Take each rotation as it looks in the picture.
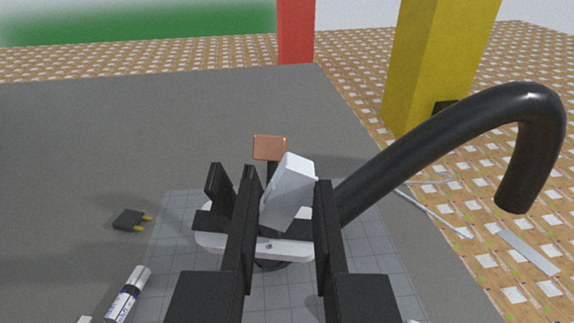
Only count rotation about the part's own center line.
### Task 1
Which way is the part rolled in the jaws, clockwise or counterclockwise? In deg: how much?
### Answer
24° clockwise
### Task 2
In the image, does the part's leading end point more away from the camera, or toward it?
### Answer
Away
